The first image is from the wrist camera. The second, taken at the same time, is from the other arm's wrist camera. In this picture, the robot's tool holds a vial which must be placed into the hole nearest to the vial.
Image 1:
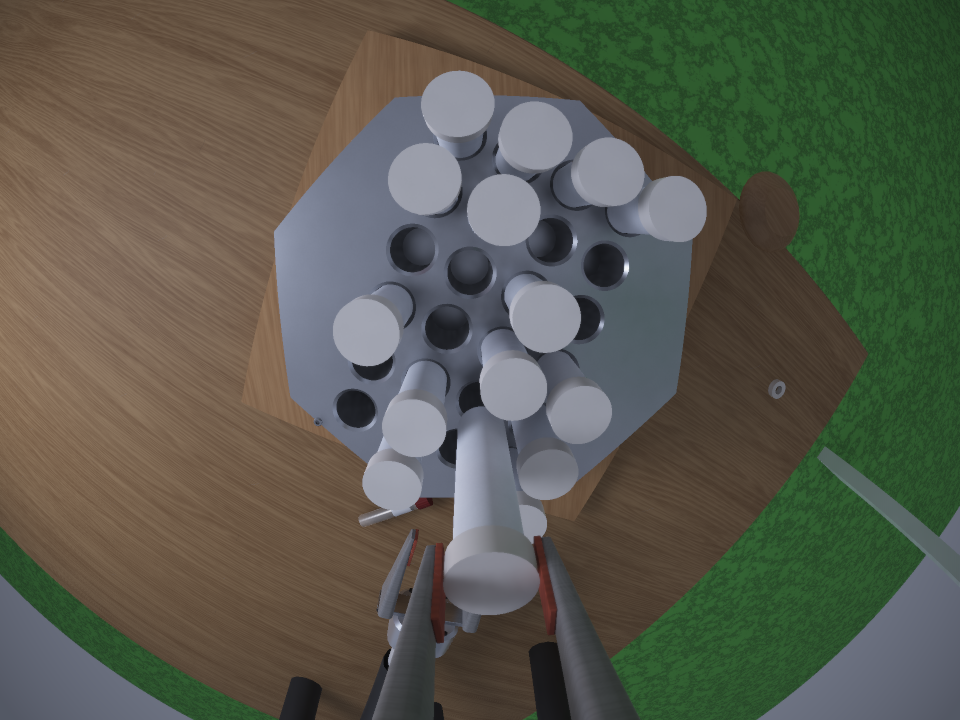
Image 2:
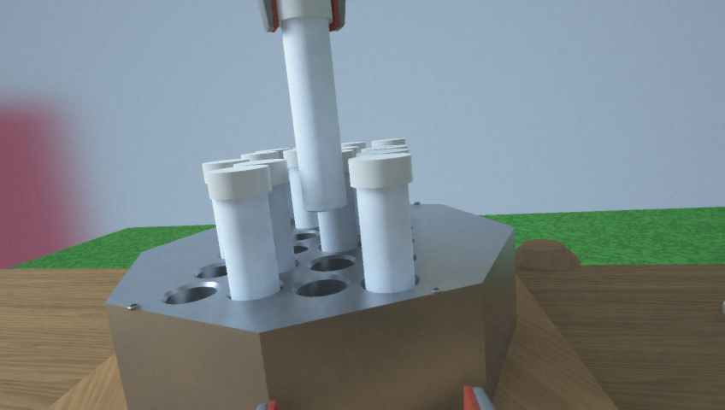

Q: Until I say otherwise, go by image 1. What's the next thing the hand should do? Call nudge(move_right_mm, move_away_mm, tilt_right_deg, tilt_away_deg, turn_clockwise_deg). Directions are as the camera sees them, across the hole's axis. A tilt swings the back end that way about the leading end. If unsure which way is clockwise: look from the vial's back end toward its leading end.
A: nudge(0.2, -0.2, 0, 0, 0)
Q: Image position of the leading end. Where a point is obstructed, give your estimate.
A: [481, 427]
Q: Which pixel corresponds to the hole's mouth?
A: [479, 402]
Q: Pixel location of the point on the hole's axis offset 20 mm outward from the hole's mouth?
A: [480, 416]
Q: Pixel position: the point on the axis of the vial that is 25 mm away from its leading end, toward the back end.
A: [482, 449]
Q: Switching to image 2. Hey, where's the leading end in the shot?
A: [325, 207]
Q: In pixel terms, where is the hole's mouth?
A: [332, 262]
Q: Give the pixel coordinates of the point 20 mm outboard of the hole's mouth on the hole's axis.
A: [328, 230]
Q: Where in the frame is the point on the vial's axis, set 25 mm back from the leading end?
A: [320, 164]
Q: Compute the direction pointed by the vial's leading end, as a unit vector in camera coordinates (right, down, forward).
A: [0.09, 0.98, 0.19]
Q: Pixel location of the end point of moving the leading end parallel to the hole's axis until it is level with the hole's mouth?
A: [331, 262]
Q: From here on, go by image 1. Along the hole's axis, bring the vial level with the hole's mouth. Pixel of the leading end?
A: [479, 402]
